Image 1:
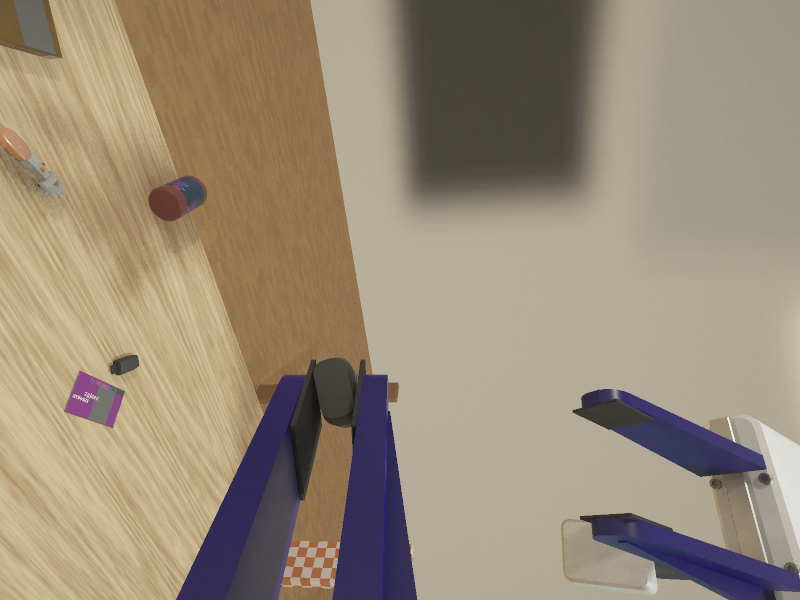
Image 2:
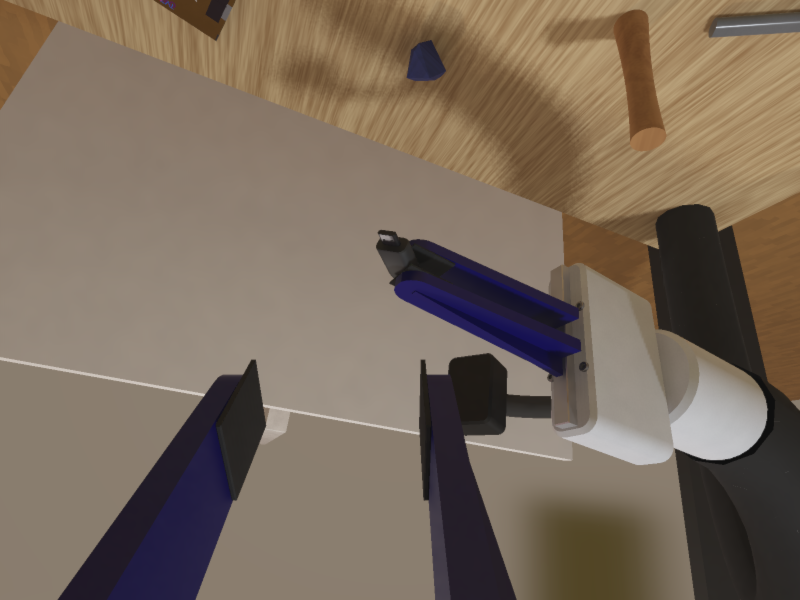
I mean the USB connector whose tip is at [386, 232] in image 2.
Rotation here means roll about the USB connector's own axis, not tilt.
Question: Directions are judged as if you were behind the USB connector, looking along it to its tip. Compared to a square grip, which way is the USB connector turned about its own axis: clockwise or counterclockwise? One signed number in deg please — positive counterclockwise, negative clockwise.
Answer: 14.7

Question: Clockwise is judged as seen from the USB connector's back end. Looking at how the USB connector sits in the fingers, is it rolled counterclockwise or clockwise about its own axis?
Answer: counterclockwise

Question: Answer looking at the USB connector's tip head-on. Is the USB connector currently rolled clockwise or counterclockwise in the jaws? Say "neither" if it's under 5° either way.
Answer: clockwise

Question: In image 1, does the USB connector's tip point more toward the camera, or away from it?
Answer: away
